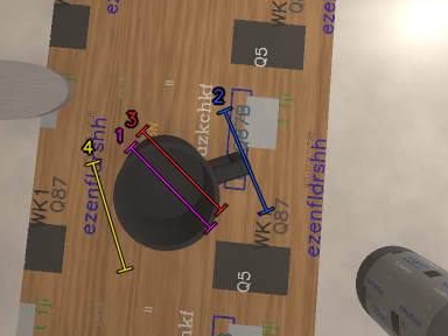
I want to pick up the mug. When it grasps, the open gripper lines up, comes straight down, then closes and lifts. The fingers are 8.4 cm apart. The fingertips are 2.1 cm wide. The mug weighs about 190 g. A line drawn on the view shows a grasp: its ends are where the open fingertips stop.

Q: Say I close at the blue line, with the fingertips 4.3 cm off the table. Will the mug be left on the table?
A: No.
